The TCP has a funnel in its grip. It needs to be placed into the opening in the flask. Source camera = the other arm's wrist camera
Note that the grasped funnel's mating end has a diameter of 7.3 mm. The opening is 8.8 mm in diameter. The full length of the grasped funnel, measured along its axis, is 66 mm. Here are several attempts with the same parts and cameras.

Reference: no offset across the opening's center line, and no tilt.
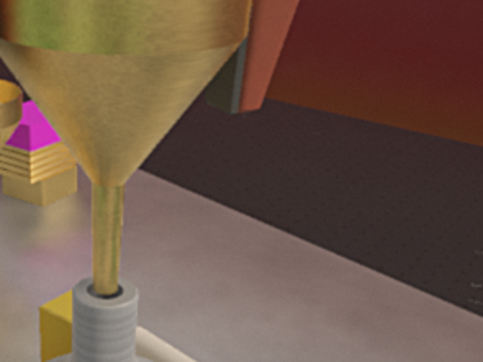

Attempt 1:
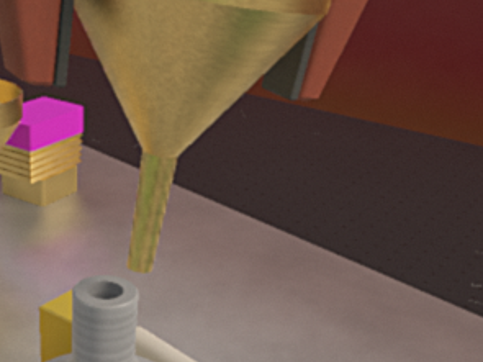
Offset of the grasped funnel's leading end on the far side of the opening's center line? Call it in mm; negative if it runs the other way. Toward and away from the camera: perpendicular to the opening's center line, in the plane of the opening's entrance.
-3
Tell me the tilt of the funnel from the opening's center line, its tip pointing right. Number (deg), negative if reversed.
-7
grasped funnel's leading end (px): (139, 267)
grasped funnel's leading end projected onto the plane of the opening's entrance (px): (137, 297)

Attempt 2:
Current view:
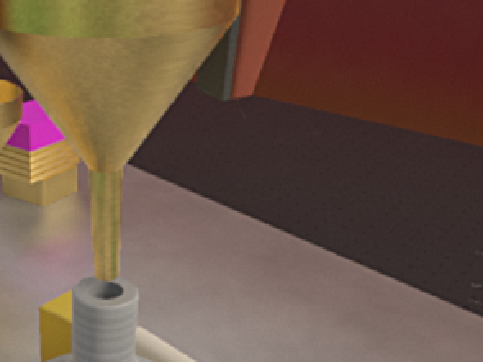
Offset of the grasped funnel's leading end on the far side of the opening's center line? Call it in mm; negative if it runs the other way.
2
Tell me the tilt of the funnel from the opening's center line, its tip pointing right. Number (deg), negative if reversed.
2
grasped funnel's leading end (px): (106, 275)
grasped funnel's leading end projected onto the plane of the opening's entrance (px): (106, 285)

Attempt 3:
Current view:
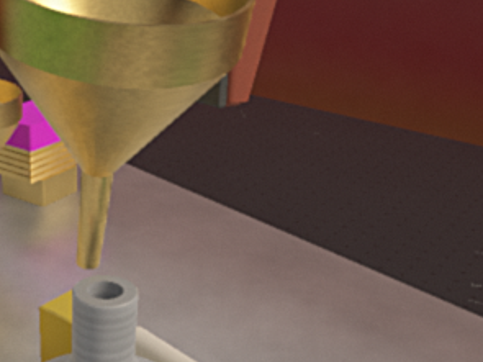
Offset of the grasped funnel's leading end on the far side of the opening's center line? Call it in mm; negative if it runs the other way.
12
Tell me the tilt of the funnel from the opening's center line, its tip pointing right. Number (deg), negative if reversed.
-4
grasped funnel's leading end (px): (87, 262)
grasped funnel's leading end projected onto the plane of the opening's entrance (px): (87, 266)

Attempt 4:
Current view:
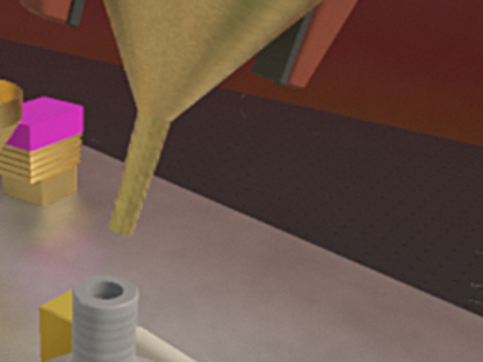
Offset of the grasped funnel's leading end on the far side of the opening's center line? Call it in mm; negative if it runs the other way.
5
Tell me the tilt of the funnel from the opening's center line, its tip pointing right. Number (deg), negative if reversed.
-14
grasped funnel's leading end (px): (120, 230)
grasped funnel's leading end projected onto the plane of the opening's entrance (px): (118, 279)

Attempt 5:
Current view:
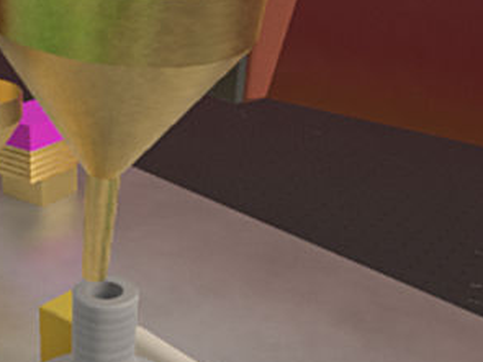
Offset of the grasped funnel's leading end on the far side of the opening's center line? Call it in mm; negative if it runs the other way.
-1
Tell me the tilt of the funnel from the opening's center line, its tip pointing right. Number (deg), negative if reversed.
-3
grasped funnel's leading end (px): (94, 274)
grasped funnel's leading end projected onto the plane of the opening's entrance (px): (94, 291)

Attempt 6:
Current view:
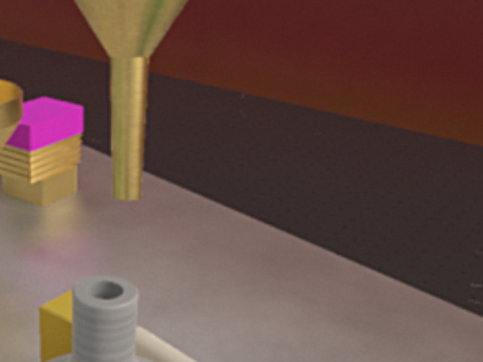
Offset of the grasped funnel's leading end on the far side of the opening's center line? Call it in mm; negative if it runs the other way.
-8
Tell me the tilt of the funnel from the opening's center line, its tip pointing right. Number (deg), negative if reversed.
1
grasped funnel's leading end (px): (126, 197)
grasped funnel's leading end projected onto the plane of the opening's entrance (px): (121, 308)

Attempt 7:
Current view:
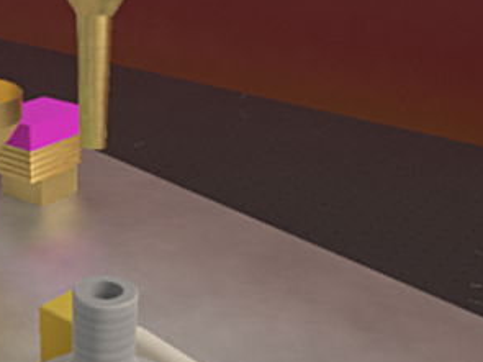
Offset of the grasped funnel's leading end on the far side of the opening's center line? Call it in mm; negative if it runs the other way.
11
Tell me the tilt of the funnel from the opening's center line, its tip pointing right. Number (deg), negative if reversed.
0
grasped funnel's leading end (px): (92, 146)
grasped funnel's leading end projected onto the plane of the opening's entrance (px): (90, 267)
